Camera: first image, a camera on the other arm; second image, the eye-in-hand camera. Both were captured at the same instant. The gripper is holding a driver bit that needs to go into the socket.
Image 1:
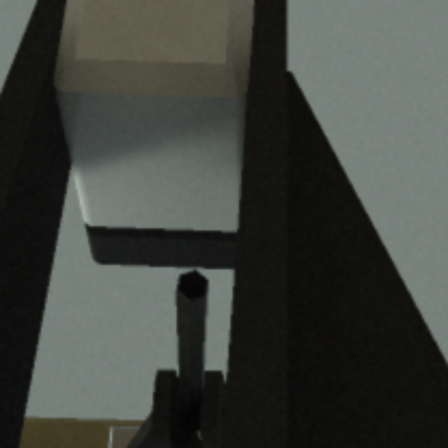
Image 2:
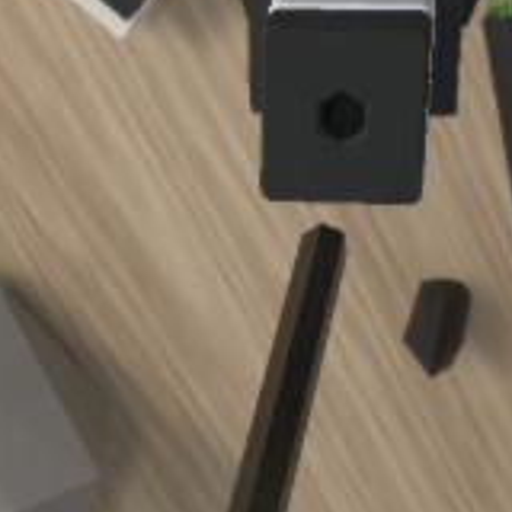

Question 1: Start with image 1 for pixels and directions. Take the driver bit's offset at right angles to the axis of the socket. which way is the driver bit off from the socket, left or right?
right
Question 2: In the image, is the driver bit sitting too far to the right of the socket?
Yes
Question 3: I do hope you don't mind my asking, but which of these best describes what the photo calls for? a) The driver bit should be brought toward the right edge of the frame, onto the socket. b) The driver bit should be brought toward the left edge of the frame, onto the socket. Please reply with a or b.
b
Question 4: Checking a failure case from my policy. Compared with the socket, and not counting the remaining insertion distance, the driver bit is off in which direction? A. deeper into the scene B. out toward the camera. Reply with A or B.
A
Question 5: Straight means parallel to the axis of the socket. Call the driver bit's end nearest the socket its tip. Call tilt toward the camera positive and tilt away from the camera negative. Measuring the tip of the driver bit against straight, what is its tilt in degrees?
+11°
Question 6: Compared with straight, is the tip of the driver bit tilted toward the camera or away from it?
The tip is tilted 11° toward the camera.
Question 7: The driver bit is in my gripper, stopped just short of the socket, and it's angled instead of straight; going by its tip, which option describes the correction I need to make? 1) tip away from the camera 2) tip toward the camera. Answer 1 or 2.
1
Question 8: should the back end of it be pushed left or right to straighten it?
right
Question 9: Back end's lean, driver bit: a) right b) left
b
